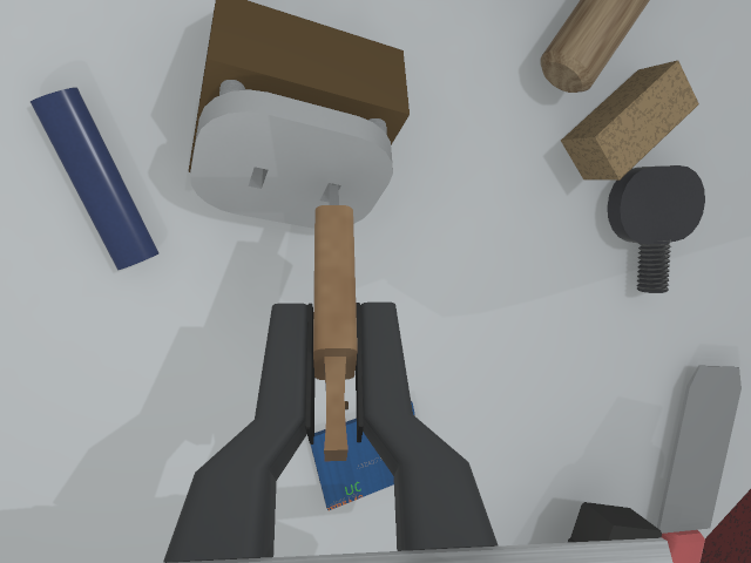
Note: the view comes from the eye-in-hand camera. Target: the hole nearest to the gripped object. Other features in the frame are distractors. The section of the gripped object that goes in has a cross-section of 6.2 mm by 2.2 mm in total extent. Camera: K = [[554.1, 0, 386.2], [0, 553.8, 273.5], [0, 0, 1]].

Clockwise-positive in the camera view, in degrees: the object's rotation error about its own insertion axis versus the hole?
-18°
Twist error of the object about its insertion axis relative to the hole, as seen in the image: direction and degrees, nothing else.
counterclockwise 18°
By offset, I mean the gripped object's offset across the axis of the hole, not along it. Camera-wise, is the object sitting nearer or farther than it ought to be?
nearer
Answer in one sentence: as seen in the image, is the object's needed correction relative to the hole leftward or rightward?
Its needed correction is leftward.
